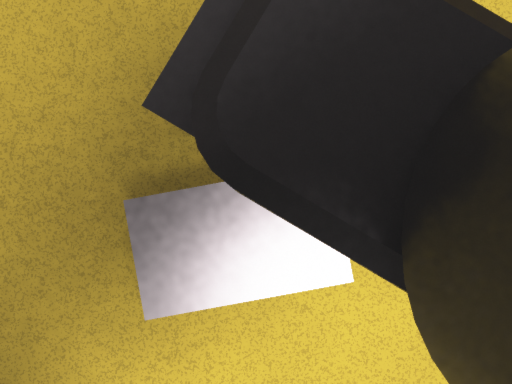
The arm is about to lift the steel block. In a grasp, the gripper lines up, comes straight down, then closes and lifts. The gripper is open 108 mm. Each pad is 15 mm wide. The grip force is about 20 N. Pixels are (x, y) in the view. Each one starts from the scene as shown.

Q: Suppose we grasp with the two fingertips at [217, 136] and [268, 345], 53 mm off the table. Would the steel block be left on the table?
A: Yes

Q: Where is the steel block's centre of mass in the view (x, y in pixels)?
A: [239, 238]

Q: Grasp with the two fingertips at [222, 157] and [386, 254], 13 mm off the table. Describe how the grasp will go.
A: It slips out of the fingers as they lift.
